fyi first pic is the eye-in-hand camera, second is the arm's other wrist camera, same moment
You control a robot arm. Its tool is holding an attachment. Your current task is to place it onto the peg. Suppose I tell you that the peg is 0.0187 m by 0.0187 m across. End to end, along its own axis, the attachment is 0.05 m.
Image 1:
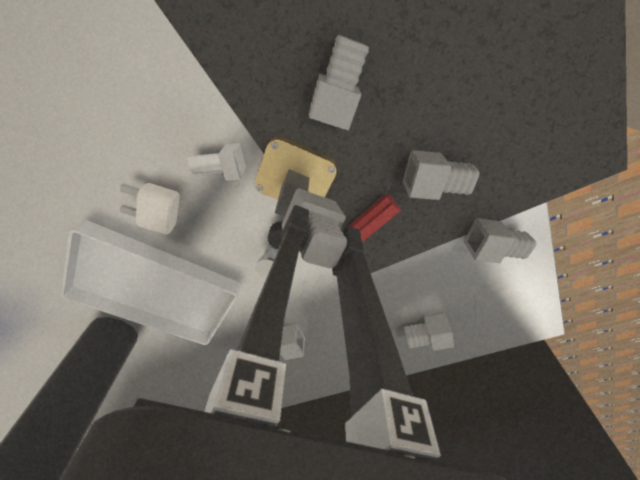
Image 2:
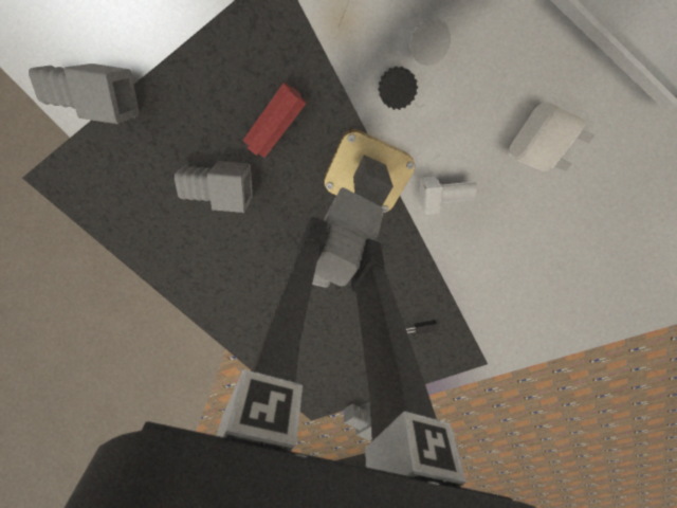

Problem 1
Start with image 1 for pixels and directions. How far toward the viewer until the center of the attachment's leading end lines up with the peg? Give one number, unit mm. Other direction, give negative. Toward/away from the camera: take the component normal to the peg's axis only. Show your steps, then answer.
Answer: Image 1: leading end at (308, 214), peg at (290, 207)
Image 2: leading end at (353, 214), peg at (374, 193)
Let g be the gap along the axis, d the offset away from image 1's camera, and s the offset to the right in image 1
s ≈ 13.2 mm
In image 1 it looks 2.0 mm out along the axis: 0.51 g + 0.86 d - 0.05 s = 2.0
In image 2 it looks 9.8 mm out along the axis: 0.42 g - 0.84 d - 0.35 s = 9.8
Solving: g = 18.5 mm, d = -7.9 mm
=> -7.9

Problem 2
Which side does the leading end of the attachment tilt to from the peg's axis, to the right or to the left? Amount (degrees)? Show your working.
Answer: Leading end at (308, 214)
30 mm back along its center line: (317, 234)
If it were straight, that would be at (306, 240)
The difference has a component of 10.2 px to the right
At about 1.69 px/mm, that's 10.2 / 1.69 = 6.0 mm
Its tail end leans asin(6.0 / 30) = 12° that way, so its leading end points to the left
=> Left, 12 degrees

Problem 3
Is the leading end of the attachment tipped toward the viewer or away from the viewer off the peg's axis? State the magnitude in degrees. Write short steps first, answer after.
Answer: Leading end at (308, 214)
30 mm back along its center line: (317, 234)
If it were straight, that would be at (306, 240)
The difference has a component of 6.5 px toward the viewer
At about 1.38 px/mm, that's 6.5 / 1.38 = 4.7 mm
Its tail end leans asin(4.7 / 30) = 9° that way, so its leading end points away from the viewer
=> Away, 9 degrees
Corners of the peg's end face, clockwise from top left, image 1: (282, 192), (307, 202), (297, 221), (274, 213)
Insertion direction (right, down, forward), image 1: [0.01, -0.59, 0.81]
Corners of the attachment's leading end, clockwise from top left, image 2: (341, 185), (385, 208), (363, 240), (323, 220)
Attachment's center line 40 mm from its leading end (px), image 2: (338, 257)
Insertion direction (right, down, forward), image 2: [0.00, -0.57, 0.82]
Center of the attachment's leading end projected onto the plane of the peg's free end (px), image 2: (352, 201)
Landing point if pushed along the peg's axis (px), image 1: (309, 200)
